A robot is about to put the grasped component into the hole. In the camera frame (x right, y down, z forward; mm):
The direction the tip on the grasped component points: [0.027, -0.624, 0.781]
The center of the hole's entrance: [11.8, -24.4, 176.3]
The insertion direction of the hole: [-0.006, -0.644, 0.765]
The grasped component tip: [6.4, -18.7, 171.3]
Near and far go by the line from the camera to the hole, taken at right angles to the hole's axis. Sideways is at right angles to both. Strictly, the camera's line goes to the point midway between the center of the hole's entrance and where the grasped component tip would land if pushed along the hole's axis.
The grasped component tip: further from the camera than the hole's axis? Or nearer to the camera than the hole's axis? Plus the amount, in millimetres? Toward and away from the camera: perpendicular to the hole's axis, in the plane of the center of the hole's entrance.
Further, 0.5 mm
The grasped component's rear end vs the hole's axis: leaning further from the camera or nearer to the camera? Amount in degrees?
Nearer, 1.6°
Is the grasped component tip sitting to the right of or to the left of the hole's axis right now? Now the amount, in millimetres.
Left, 5.5 mm
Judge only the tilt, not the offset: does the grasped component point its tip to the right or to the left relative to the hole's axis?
Right
